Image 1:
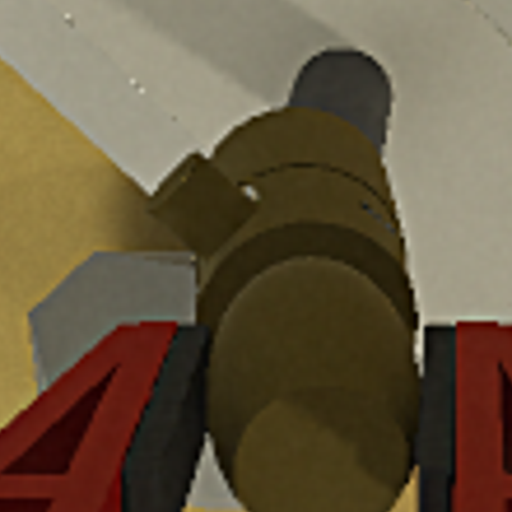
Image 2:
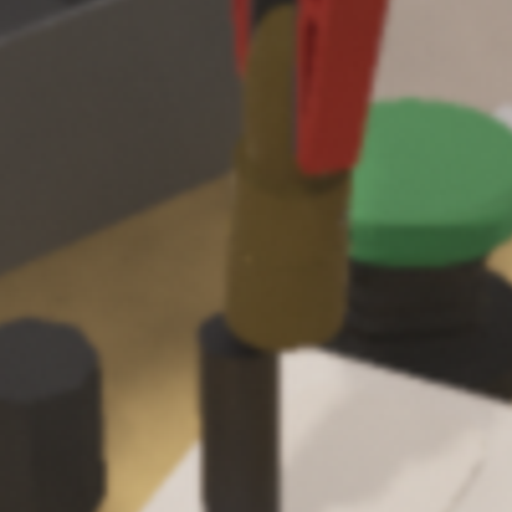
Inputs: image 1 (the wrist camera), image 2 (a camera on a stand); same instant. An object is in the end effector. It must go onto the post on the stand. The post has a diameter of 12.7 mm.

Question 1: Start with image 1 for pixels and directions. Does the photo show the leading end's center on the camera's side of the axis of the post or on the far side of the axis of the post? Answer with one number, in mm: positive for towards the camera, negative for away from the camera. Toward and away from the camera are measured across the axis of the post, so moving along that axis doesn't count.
7

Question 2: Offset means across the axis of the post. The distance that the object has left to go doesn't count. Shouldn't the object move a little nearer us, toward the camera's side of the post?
No

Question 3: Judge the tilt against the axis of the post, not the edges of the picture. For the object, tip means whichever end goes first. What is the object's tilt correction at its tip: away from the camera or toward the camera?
The tip needs 3° toward the camera.

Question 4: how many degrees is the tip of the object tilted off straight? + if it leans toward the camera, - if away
-3°

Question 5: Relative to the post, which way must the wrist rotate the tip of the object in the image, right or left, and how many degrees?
Right, 7 degrees

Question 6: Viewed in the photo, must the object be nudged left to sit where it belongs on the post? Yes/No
No

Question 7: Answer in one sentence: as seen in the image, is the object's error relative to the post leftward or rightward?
Its error is leftward.

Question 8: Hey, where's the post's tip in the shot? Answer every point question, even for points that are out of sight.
[299, 261]

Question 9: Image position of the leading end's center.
[294, 198]

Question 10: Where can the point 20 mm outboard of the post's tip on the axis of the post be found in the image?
[277, 350]

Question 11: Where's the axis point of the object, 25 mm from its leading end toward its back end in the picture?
[304, 301]

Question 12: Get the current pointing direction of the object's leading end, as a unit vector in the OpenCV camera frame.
[-0.13, -0.20, 0.97]

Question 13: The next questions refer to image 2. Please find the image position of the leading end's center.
[283, 312]

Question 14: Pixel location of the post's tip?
[238, 334]

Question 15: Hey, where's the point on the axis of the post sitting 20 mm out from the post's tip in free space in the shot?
[236, 223]

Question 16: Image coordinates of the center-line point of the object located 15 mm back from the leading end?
[288, 237]

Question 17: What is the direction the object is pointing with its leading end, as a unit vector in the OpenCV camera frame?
[-0.03, 0.75, 0.66]

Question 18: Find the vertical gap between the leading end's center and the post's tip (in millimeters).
2

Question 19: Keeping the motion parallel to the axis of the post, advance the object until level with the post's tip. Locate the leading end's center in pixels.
[283, 323]

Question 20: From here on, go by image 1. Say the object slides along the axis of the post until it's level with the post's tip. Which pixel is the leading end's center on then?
[296, 190]
